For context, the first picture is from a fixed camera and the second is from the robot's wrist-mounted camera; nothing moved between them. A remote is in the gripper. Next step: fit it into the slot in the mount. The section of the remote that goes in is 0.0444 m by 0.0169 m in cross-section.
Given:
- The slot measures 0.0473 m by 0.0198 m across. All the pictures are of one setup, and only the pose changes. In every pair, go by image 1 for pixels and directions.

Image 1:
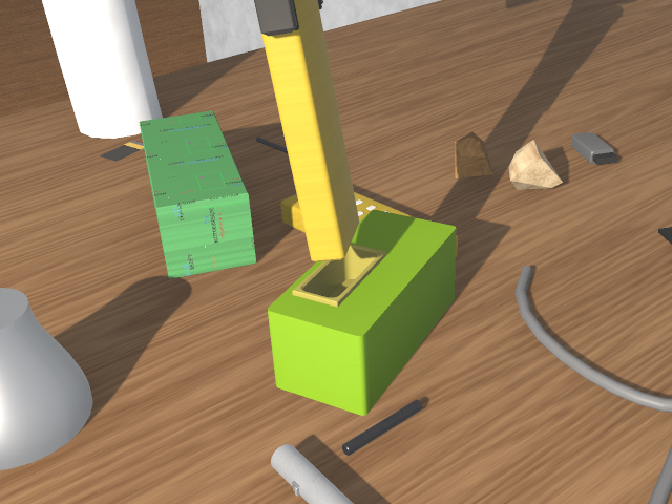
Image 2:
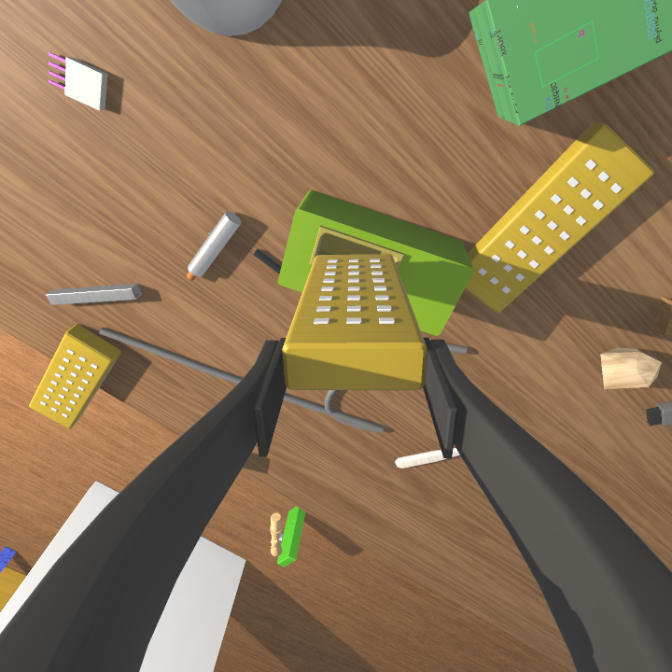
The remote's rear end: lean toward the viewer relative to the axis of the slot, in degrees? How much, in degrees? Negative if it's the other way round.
-6.1

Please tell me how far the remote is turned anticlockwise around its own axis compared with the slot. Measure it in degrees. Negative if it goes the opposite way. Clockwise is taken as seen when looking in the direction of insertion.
+18.8

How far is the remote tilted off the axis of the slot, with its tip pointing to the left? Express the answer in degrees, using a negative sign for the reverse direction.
-7.4
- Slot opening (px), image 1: x=340, y=270

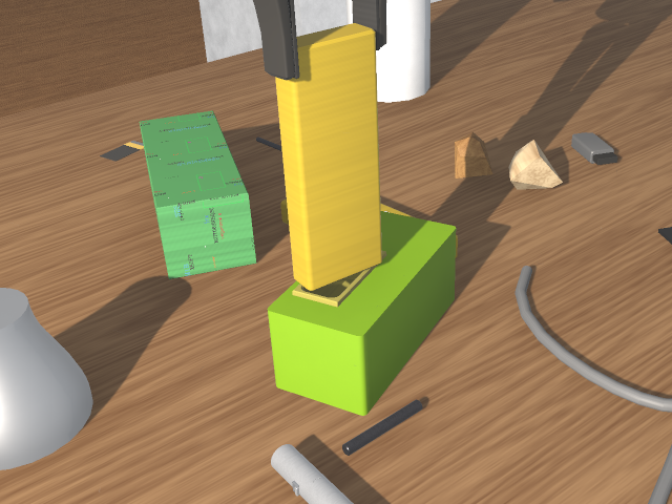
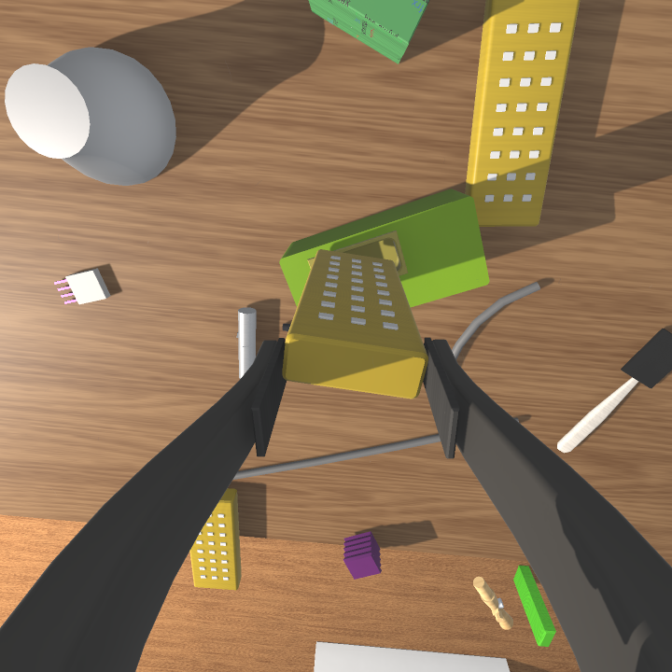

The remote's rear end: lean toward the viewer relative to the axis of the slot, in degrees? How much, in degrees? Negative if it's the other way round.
0.0

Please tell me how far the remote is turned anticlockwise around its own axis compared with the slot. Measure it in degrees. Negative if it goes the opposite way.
-27.0

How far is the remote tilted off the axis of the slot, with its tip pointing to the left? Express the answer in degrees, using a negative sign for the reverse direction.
0.0
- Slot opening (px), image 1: x=340, y=270

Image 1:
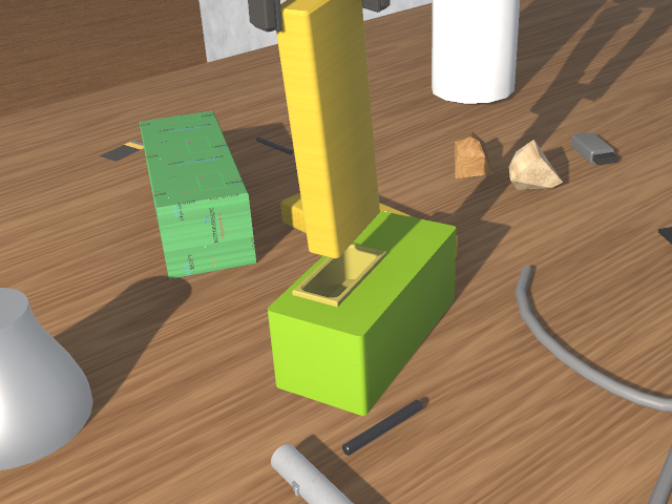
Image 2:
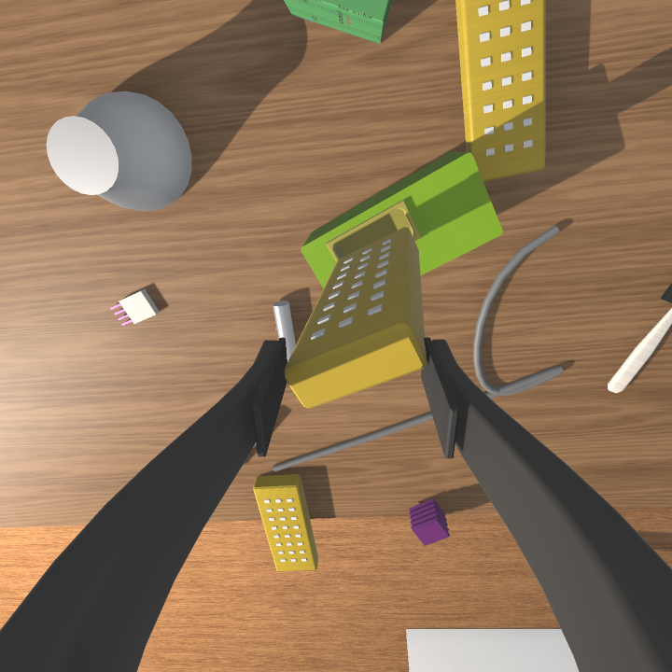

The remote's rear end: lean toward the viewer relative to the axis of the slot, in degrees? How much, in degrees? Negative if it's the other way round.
+5.3

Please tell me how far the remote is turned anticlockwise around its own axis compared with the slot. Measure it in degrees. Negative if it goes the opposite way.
-1.3

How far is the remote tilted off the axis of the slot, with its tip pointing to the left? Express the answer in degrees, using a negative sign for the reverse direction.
-3.0
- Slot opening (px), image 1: x=340, y=270

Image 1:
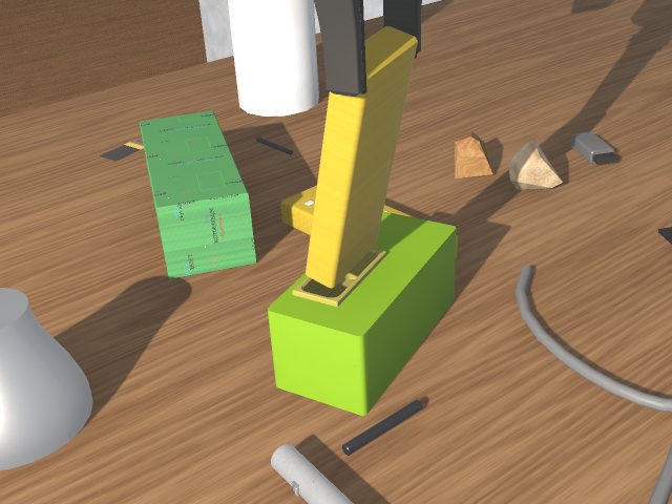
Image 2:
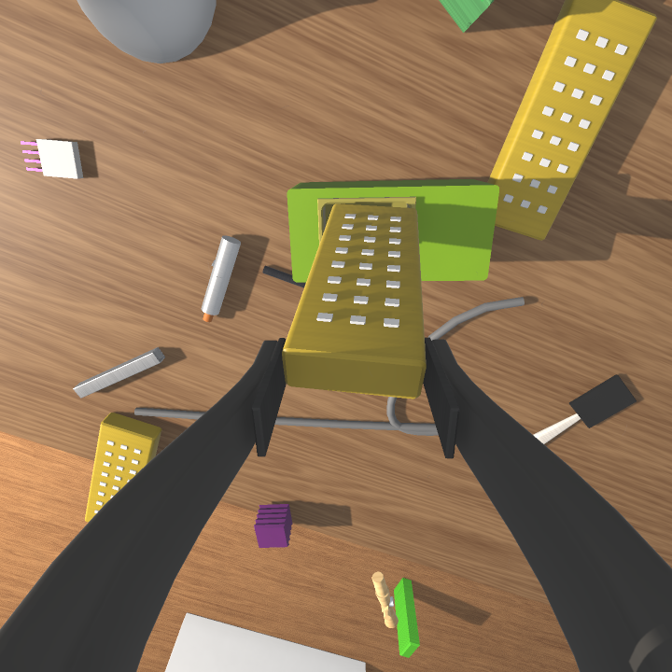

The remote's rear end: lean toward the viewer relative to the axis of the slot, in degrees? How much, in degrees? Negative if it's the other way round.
+12.3

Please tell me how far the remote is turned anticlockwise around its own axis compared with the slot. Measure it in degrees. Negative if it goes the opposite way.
-3.0

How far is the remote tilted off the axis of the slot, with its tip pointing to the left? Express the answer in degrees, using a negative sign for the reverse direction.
+9.5
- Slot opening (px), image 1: x=340, y=270

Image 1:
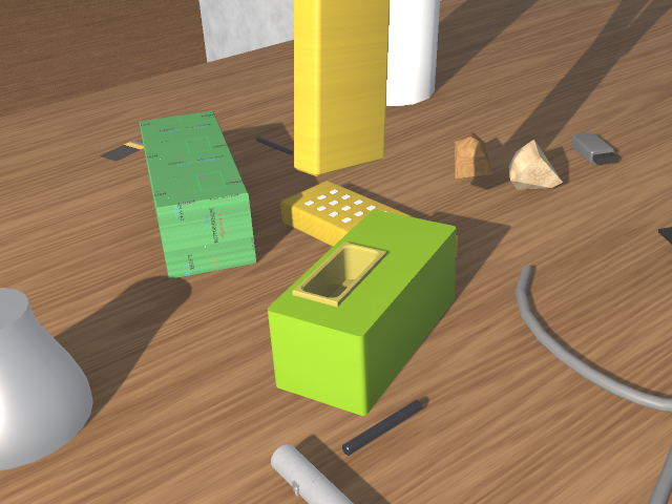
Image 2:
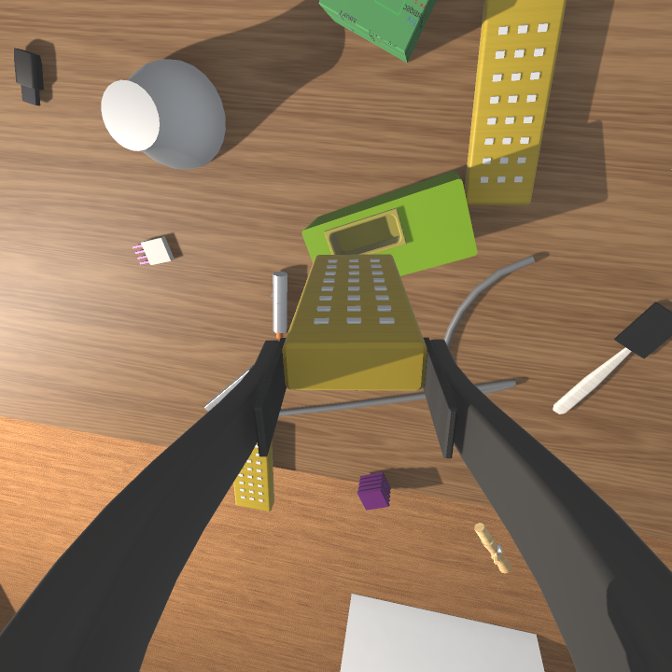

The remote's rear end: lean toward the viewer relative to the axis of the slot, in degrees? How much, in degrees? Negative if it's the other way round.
-7.9

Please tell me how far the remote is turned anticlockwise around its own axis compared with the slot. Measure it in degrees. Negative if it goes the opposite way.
-18.1

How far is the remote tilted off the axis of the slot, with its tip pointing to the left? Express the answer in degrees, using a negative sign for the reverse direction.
+4.1
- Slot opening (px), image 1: x=340, y=270
